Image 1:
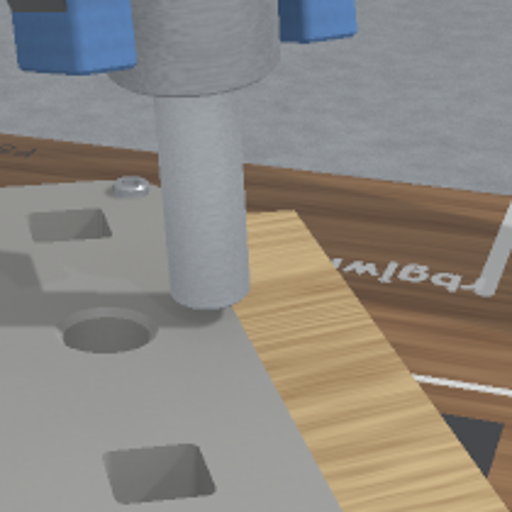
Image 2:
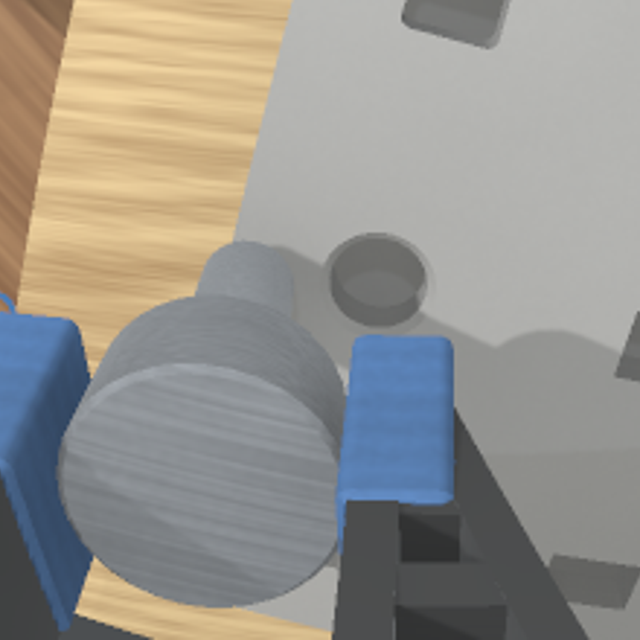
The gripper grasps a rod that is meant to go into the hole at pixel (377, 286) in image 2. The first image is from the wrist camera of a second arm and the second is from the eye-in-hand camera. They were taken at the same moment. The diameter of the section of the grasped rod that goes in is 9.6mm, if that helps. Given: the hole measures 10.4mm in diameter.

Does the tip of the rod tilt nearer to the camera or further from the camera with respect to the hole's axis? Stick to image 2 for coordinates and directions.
further
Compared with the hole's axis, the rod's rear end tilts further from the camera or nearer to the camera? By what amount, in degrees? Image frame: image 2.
nearer, 3°
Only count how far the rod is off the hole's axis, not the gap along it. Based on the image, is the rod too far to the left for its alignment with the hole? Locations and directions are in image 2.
Yes
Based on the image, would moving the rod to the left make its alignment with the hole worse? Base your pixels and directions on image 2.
Yes
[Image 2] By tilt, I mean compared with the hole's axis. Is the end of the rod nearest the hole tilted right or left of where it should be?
left
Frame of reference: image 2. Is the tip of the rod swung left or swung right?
It's swung left.
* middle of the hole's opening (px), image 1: [106, 329]
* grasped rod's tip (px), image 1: [210, 292]
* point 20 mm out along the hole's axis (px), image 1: [103, 170]
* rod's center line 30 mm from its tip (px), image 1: [192, 57]
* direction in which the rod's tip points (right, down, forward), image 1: [0.08, 0.88, 0.47]
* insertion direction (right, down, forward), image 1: [0.00, 0.91, 0.41]
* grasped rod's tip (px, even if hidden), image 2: [247, 282]
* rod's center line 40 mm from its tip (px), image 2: [205, 481]
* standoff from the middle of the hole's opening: 2 mm
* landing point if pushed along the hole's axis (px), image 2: [251, 274]
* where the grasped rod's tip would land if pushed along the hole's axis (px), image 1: [210, 311]
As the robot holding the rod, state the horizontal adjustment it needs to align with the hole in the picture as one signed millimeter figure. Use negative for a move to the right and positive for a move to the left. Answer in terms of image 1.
+12 mm
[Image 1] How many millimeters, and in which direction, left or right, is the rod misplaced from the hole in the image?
12 mm, right
